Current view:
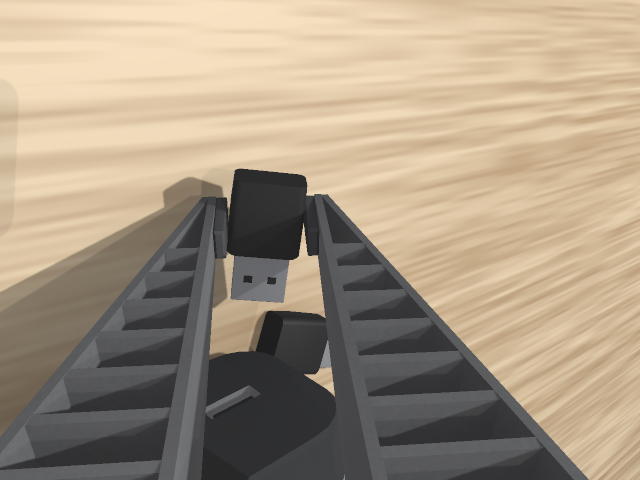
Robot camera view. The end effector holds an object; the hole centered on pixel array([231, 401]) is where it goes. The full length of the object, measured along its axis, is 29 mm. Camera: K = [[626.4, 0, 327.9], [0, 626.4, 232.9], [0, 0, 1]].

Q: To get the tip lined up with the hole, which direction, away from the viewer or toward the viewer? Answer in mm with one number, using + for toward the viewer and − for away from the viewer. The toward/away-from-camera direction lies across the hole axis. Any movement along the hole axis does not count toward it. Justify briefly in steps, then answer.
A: Tip at (257, 296), hole at (231, 401)
Gap along the axis ≈ 16.3 mm
Pushed straight in, it lands at (264, 357)
Its miss has a component of 37.9 px away from the viewer
Scale that way ≈ 2.47 px/mm
Offset = 37.9 / 2.47 = 15.3 mm
So: 15.3

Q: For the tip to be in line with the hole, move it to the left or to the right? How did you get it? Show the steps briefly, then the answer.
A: Tip at (257, 296), hole at (231, 401)
Gap along the axis ≈ 16.3 mm
Pushed straight in, it lands at (264, 357)
Its miss has a component of 38.4 px to the right
Scale that way ≈ 4.48 px/mm
Offset = 38.4 / 4.48 = 8.6 mm
So: left

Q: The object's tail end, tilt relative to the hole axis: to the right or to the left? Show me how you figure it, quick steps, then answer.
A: Tip at (257, 296)
20 mm back along its center line: (266, 217)
If it were straight, that would be at (247, 214)
The difference has a component of 17.9 px to the right
At about 4.64 px/mm, that's 17.9 / 4.64 = 3.9 mm
Its tail end leans asin(3.9 / 20) = 11° that way, so its tip points to the left
So: right

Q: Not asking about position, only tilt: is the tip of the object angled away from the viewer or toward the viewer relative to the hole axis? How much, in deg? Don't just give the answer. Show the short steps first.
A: If it were straight, the object would be seen about 64° from end-on
It's seen about 58° from end-on
Its tail end leans 64 - 58 = 6° toward the viewer, so its tip points away from the viewer
So: away, 6 degrees

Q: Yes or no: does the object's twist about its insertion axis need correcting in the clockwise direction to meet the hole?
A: No

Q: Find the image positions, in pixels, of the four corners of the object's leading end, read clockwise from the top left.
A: (231, 289), (282, 293), (283, 303), (230, 299)

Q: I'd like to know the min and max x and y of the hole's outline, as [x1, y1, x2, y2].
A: [200, 385, 261, 419]

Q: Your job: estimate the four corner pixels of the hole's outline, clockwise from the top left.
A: (200, 409), (249, 385), (261, 394), (212, 419)

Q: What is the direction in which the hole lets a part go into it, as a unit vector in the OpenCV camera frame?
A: [0.07, 0.93, 0.36]

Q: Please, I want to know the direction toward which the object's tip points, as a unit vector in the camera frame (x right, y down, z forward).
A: [-0.15, 0.89, 0.42]

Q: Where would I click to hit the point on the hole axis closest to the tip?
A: (221, 335)

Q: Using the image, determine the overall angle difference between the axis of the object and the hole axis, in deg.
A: 13 degrees
